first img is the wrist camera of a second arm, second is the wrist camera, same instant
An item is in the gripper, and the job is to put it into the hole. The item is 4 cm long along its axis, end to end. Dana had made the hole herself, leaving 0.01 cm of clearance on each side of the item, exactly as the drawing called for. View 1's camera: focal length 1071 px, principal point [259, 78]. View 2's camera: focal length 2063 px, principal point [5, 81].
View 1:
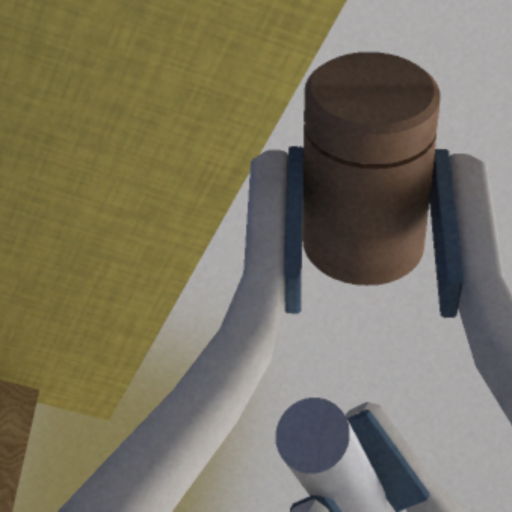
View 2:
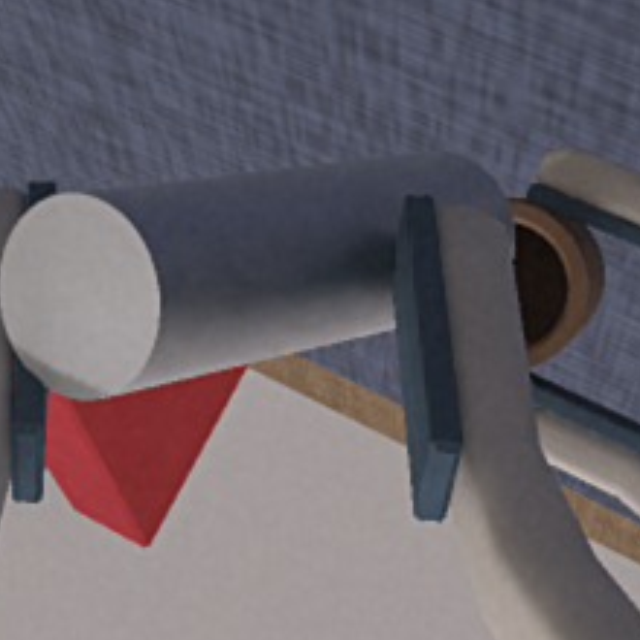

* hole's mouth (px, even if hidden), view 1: [363, 240]
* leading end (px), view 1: [312, 434]
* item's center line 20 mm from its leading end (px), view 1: [335, 472]
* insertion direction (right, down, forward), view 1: [-0.01, -0.81, -0.59]
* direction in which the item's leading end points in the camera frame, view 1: [-0.23, -0.57, -0.79]
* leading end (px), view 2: [440, 232]
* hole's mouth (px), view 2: [500, 285]
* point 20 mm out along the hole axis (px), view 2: [472, 299]
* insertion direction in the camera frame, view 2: [0.34, 0.04, 0.94]
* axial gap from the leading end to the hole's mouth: 42.6 mm
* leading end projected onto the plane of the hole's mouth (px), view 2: [505, 218]
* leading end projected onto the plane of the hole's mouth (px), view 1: [317, 229]
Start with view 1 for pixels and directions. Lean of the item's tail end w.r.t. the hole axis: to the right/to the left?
right
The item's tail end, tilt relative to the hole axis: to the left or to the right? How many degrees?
11° right
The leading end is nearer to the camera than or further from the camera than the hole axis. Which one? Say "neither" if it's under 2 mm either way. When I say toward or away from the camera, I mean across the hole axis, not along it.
neither
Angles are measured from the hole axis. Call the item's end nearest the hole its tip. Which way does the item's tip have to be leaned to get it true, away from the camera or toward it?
Away
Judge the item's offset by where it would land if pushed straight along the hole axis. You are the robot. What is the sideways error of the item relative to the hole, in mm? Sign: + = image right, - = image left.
-5.8 mm
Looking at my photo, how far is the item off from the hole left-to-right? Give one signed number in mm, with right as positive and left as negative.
-5.8 mm
